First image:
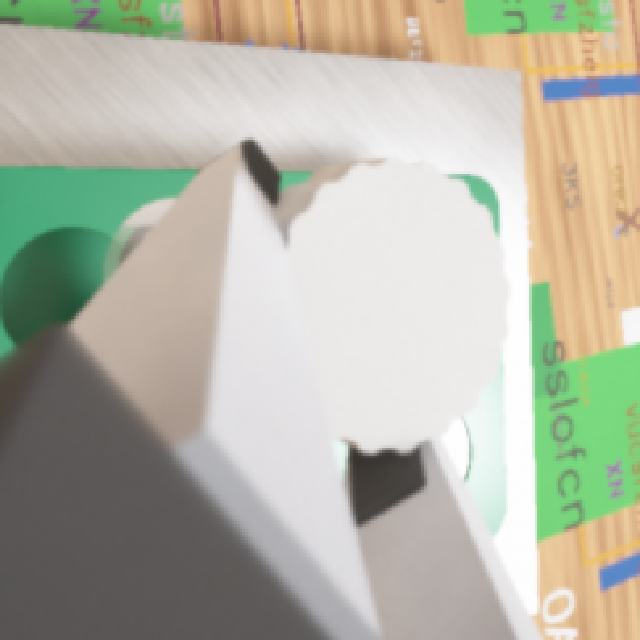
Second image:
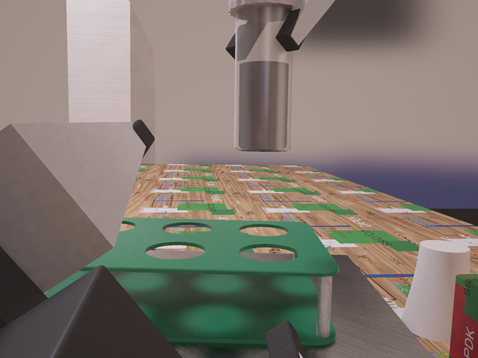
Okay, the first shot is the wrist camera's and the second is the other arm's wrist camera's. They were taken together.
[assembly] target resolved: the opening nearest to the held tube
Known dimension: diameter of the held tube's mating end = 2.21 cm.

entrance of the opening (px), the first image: (70,295)
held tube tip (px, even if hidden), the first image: (175,272)
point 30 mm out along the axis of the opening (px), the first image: (120,307)
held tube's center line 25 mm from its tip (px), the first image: (247,282)
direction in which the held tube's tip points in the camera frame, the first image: [-0.52, 0.09, 0.85]
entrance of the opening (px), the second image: (269,252)
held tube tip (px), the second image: (262,150)
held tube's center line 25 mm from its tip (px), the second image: (263,85)
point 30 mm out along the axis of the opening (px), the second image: (271,180)
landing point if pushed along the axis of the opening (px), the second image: (259,256)
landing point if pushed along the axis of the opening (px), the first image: (95,263)
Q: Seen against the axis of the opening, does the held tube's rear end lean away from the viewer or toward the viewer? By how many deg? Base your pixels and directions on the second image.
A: away, 0.5 degrees
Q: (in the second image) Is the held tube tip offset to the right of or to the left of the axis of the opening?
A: left
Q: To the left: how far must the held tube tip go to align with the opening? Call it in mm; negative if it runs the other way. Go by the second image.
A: -4.0
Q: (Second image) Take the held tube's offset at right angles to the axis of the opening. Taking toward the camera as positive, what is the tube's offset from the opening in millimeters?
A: 5.9 mm
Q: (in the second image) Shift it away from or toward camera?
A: Away
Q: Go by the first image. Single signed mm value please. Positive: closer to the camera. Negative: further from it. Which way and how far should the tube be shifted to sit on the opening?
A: 3.1
